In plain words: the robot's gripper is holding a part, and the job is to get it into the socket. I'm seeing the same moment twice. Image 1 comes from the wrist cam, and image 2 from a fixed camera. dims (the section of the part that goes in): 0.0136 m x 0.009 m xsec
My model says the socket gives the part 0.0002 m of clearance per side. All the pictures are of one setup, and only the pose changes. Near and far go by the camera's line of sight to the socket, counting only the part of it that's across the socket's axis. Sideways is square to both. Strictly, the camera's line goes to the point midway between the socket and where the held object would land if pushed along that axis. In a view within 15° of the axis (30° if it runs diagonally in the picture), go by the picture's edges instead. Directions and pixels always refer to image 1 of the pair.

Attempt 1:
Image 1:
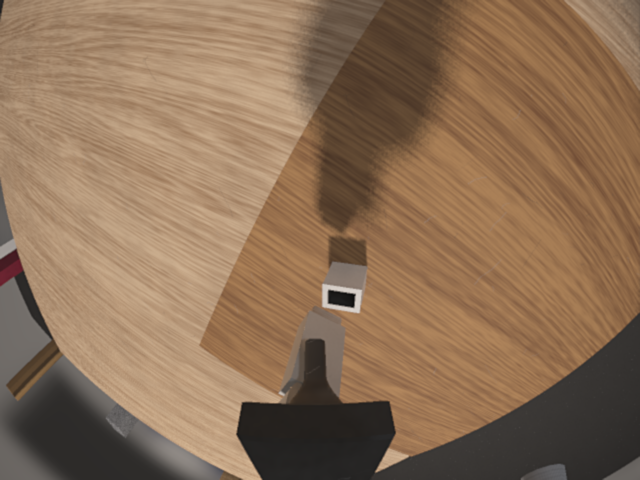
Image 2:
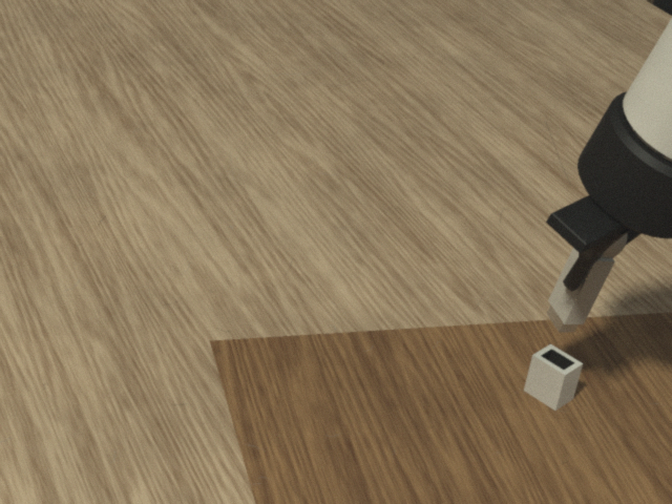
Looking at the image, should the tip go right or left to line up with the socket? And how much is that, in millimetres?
5 mm right

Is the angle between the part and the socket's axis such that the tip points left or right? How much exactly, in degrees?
7° left
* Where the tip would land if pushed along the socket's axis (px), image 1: (332, 294)

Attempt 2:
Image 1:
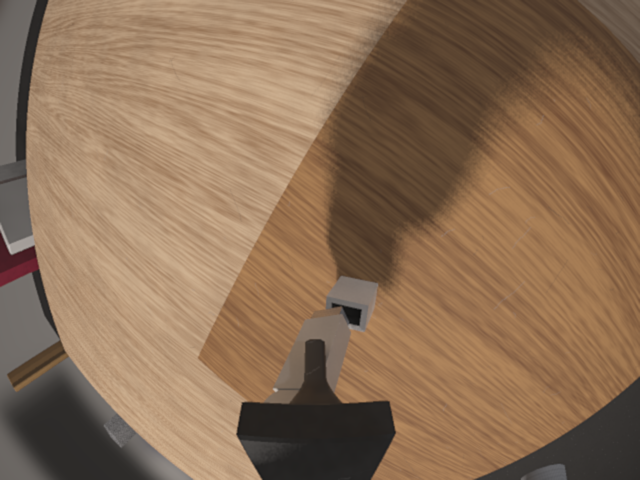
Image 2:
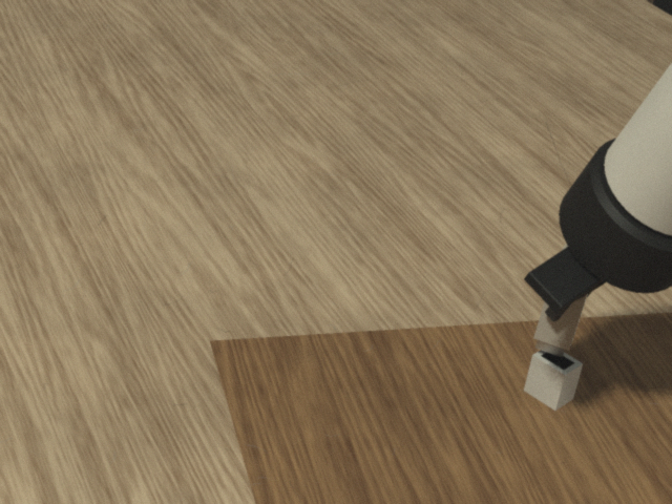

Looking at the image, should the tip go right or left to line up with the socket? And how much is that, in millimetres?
5 mm right

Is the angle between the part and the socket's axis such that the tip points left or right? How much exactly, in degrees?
8° left
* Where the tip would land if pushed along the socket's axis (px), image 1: (334, 311)

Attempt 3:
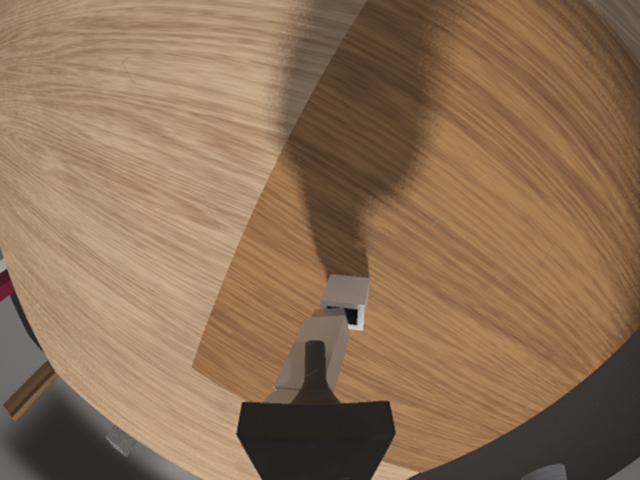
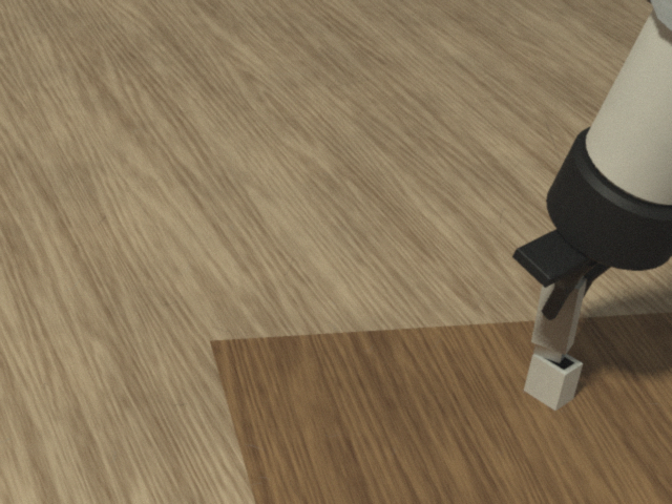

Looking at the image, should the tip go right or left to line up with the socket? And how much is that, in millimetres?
4 mm right

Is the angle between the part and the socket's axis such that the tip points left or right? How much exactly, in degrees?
1° right
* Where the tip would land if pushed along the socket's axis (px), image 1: (331, 315)

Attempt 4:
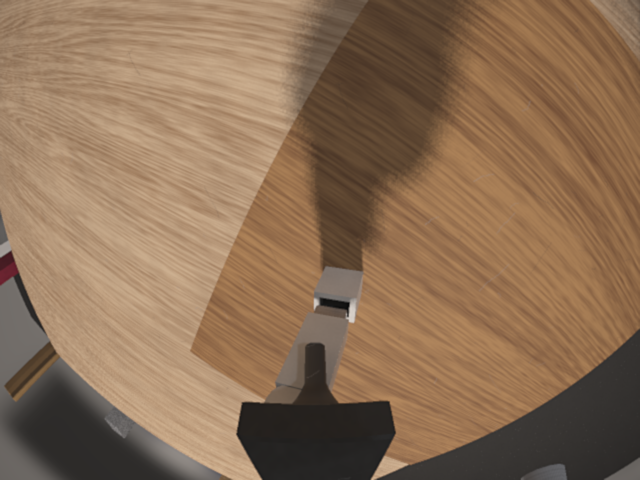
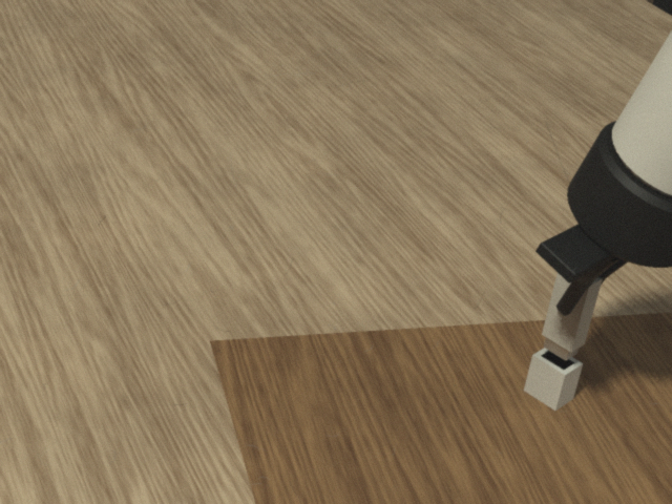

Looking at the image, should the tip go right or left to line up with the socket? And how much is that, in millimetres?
0 mm

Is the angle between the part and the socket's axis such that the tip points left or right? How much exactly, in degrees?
0°
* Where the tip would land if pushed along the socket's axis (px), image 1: (334, 307)

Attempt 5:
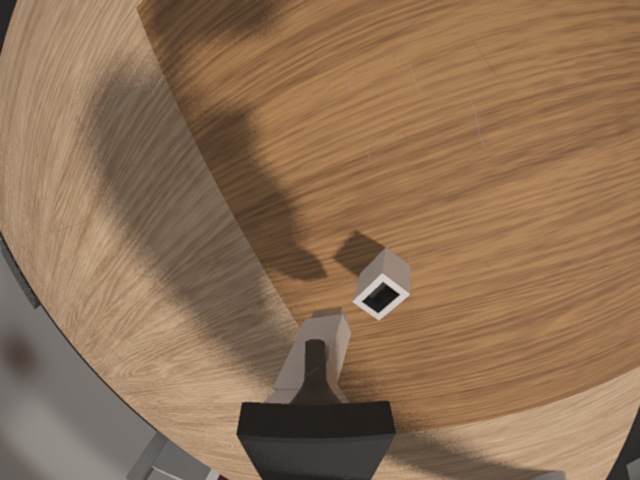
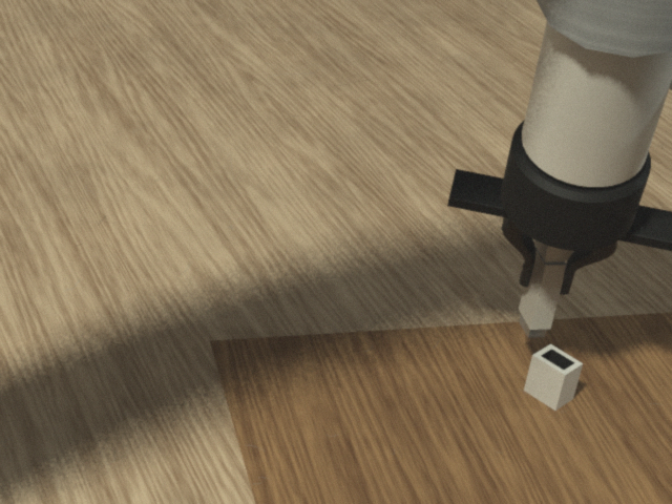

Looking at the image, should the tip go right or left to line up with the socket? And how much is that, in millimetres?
18 mm right

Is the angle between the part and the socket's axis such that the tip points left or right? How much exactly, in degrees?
0°
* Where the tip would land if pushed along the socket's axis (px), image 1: (331, 315)
